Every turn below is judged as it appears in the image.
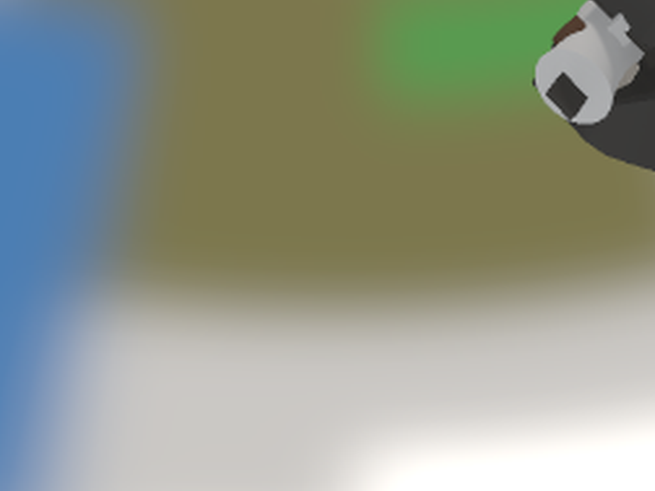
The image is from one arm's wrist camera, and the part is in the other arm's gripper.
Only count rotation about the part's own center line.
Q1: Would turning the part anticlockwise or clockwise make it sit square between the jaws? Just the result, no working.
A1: Anticlockwise
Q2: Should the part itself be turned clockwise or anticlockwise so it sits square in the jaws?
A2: Anticlockwise
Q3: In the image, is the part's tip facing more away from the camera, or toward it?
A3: Toward
